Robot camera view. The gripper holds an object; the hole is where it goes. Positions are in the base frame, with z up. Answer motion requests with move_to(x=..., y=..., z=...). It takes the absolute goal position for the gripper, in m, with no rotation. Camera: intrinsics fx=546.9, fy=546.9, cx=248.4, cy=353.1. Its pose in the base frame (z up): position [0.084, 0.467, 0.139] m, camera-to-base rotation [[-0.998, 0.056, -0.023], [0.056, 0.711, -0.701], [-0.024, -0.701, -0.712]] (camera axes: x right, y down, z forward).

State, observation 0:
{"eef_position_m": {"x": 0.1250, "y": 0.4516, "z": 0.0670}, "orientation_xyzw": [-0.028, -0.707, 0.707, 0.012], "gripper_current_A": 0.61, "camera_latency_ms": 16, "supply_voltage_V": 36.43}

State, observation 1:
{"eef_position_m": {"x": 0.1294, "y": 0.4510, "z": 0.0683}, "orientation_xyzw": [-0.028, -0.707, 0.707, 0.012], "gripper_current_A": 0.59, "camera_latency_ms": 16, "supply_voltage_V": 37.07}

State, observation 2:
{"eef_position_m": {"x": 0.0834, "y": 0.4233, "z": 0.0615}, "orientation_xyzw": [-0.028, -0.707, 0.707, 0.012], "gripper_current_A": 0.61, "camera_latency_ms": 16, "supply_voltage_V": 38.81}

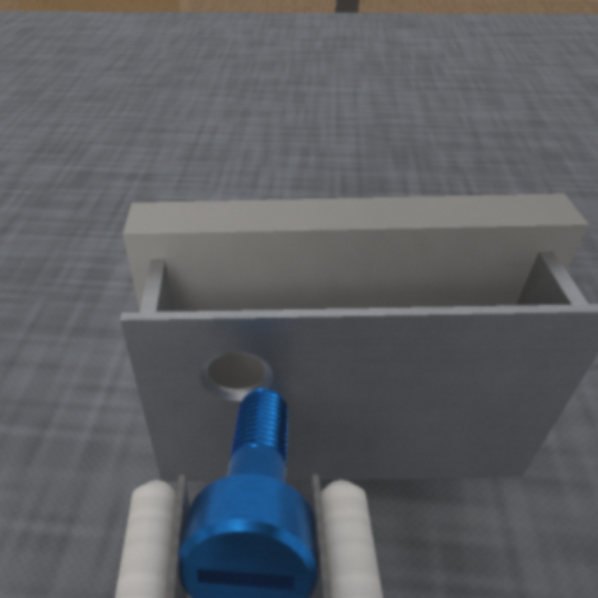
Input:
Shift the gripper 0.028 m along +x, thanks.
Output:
move_to(x=0.1114, y=0.4233, z=0.0615)
